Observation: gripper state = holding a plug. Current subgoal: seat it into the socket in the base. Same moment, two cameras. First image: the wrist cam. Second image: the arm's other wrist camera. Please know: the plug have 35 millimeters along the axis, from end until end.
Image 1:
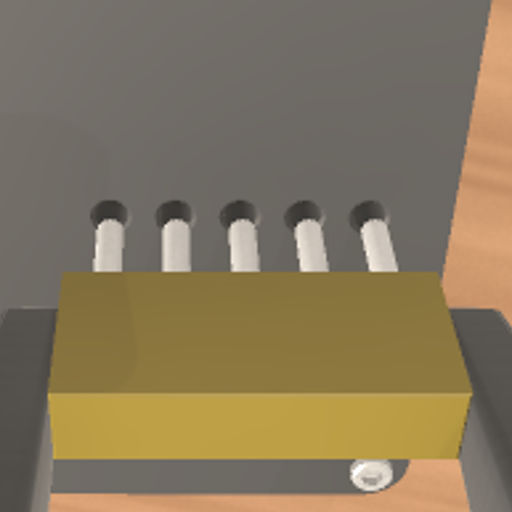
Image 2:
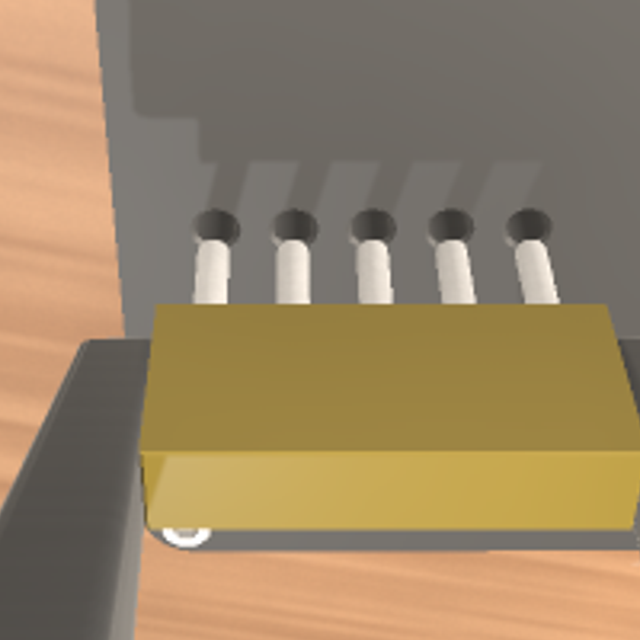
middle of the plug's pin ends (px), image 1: (242, 230)
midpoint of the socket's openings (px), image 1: (240, 216)
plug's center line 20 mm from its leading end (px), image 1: (250, 333)
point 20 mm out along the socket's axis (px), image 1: (247, 315)
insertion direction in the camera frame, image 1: [0.00, -0.64, 0.77]
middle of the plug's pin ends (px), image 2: (372, 252)
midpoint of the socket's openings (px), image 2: (371, 229)
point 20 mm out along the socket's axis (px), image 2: (381, 349)
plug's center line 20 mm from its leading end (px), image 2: (382, 377)
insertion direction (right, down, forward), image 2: [0.00, -0.64, 0.77]
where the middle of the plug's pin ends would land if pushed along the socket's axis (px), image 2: (370, 232)
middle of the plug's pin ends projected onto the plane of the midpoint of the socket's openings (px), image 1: (241, 214)
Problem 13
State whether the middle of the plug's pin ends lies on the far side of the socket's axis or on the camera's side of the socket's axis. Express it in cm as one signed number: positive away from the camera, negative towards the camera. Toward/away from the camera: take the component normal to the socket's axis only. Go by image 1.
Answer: 0.0
